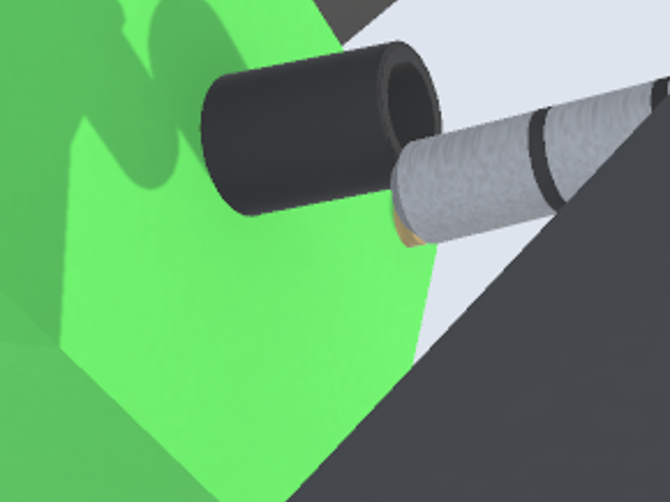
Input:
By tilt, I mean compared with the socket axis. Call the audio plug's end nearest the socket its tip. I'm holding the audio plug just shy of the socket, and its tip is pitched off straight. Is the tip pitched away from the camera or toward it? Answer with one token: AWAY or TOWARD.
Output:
AWAY
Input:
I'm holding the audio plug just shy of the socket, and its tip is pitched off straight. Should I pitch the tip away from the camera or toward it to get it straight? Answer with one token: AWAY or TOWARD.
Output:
TOWARD
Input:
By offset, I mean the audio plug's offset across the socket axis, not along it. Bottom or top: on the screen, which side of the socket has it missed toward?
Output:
bottom
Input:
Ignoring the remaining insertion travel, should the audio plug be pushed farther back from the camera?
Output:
Yes.
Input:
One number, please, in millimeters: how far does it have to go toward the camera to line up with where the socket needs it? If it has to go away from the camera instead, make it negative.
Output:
-5 mm
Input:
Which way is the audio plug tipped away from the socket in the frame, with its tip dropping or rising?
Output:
dropping
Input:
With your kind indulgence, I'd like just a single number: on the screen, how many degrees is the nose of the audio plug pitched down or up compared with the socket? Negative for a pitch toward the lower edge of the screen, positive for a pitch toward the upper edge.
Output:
-3°
